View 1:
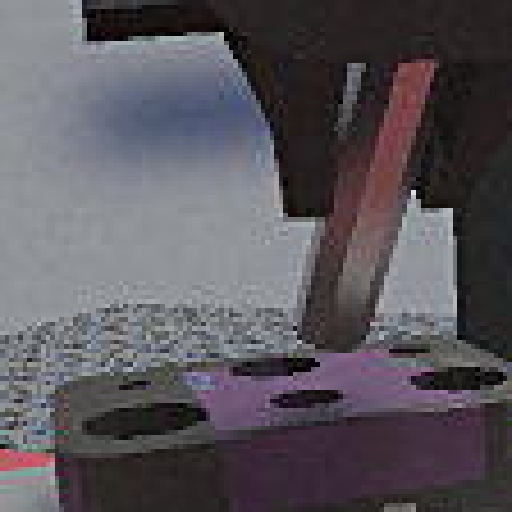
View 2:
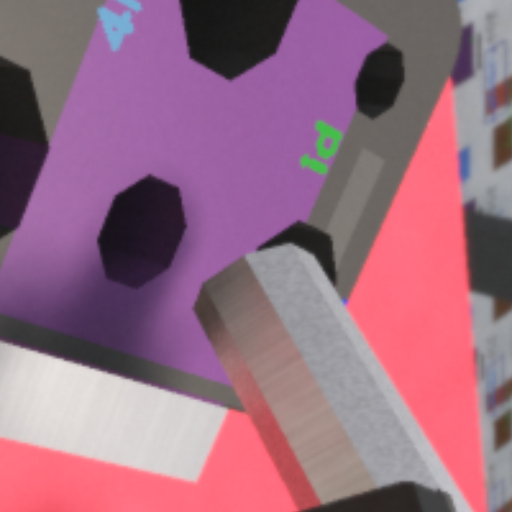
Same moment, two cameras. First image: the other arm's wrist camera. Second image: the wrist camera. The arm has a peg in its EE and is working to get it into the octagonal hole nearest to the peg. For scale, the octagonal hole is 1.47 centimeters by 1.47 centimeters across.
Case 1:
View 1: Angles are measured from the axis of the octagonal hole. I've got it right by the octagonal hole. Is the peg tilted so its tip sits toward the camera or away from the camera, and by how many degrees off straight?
Tip away from the camera, 36°

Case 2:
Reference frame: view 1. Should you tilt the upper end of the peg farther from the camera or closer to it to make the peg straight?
farther

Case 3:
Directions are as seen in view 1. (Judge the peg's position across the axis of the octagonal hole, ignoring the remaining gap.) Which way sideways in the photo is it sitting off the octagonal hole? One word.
right

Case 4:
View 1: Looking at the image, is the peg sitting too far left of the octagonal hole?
No

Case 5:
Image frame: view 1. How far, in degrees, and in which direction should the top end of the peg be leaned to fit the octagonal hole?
13° to the left
